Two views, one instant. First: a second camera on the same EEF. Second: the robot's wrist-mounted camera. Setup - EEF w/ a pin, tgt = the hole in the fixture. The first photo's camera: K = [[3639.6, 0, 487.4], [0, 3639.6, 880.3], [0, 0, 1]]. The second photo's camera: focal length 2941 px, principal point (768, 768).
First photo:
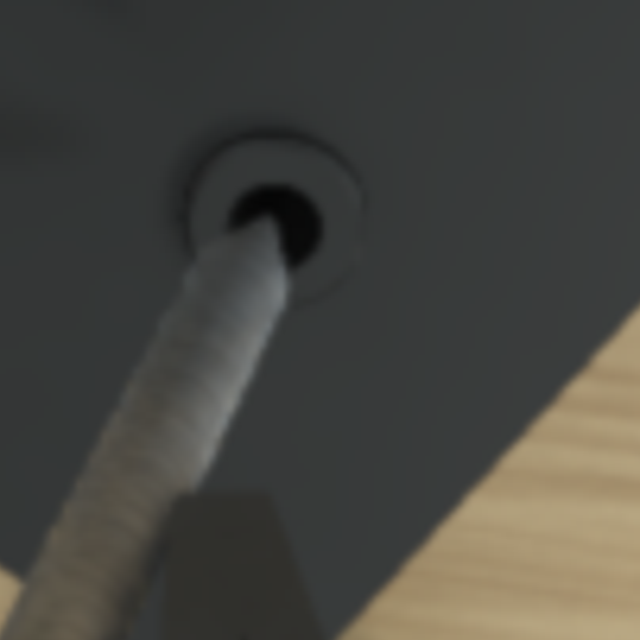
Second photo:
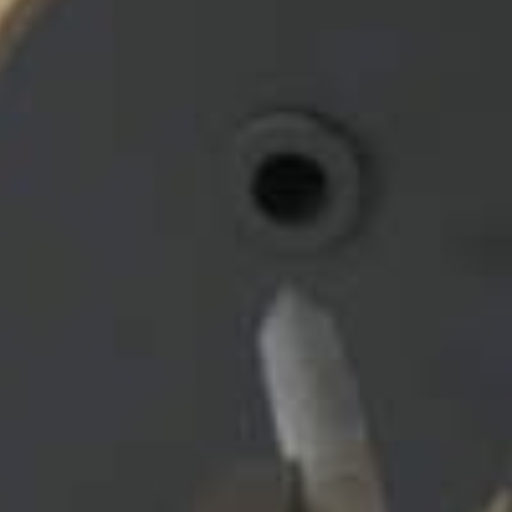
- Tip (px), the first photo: (267, 225)
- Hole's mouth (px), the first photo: (274, 228)
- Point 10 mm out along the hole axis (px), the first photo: (273, 315)
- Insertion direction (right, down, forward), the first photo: [-0.04, -0.56, 0.83]
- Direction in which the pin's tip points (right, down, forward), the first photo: [0.14, -0.54, 0.83]
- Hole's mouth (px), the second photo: (290, 189)
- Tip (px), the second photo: (288, 290)
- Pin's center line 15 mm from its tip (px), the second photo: (315, 408)
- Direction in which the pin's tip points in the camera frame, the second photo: [-0.23, -0.56, 0.80]
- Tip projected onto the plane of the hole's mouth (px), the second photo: (299, 240)
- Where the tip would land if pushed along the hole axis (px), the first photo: (268, 165)
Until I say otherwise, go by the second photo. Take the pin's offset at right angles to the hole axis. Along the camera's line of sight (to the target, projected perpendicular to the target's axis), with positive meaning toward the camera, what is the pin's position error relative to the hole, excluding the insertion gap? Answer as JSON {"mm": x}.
{"mm": -3.1}
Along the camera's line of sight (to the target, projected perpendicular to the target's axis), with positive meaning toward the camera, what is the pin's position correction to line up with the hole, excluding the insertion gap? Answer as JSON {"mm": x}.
{"mm": 3.1}
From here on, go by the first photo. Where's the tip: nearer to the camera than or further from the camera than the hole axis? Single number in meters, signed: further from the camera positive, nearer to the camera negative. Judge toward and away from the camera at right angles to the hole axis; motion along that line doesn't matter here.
-0.0033
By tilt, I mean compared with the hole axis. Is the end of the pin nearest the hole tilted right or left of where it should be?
right
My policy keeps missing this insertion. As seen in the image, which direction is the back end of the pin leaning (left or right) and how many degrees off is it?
Left, 10.7 degrees
